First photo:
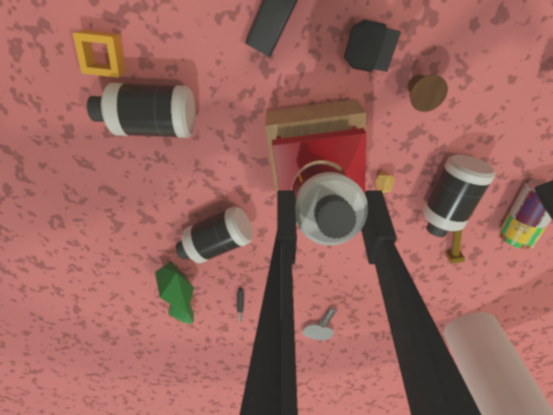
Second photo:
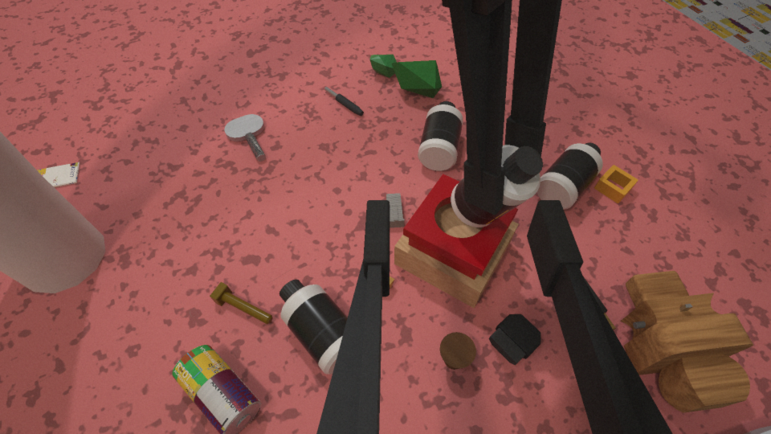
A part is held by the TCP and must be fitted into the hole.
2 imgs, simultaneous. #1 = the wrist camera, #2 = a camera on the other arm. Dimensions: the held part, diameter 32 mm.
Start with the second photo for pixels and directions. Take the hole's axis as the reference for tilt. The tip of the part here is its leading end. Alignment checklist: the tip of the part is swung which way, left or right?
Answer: left
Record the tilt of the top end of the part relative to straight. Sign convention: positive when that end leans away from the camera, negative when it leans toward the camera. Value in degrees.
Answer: -8°
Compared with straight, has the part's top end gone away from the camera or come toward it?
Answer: Toward
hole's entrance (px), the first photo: (320, 184)
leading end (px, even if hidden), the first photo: (318, 190)
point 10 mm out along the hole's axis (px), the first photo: (322, 193)
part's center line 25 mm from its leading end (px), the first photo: (324, 199)
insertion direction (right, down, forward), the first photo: [0.00, -0.58, 0.82]
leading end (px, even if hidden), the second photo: (473, 204)
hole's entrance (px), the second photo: (459, 216)
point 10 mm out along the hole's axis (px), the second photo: (461, 207)
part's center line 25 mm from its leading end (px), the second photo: (492, 188)
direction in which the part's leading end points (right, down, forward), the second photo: [-0.29, 0.32, 0.90]
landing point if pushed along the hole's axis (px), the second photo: (469, 217)
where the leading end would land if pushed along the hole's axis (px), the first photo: (316, 176)
